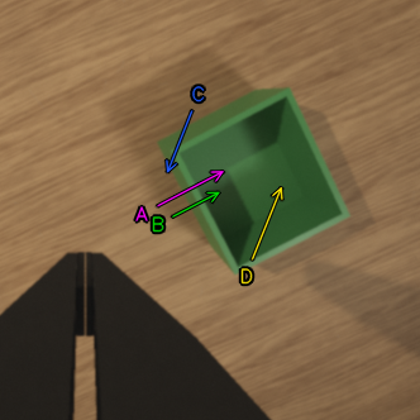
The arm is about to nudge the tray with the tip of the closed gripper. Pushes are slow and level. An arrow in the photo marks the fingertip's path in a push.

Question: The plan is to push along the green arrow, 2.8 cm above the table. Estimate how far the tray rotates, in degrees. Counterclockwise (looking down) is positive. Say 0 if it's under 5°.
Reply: 0
